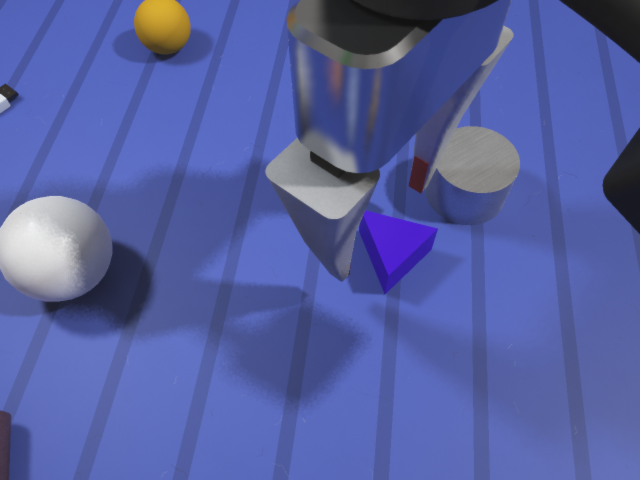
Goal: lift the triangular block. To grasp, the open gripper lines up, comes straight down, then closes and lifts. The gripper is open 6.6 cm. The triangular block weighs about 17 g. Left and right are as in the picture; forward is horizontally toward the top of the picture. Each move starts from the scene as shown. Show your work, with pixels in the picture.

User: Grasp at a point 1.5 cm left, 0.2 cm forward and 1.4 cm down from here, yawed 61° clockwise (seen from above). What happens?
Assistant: Open fingertips: [296, 230] and [410, 247]
Their height above the table: 1.4 cm
Way in: a finger hits the triangular block at [412, 246].
Answer: A finger hits the triangular block on the way in.

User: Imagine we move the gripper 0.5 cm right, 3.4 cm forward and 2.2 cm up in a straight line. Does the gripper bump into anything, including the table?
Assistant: Path of the gripper's tip: [380, 228] to [390, 152]
Height above the table: 2.8 cm to 5.0 cm
Nothing is in the way.
Answer: No

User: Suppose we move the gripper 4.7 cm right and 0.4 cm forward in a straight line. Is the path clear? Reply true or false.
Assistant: Path of the gripper's tip: [380, 228] to [465, 221]
Height above the table: 2.8 cm to 2.8 cm
After 0.9 cm, a finger hits the steel cylinder at [444, 178].
Answer: false

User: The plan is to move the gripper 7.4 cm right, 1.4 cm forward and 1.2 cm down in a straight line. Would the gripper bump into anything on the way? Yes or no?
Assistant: Path of the gripper's tip: [380, 228] to [505, 218]
Height above the table: 2.8 cm to 1.6 cm
After 0.9 cm, a finger hits the steel cylinder at [444, 176].
Answer: Yes

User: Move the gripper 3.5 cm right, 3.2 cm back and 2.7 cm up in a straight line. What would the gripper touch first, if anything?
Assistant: Path of the gripper's tip: [380, 228] to [463, 255]
Height above the table: 2.8 cm to 5.5 cm
Nothing is in the way.
Answer: Nothing
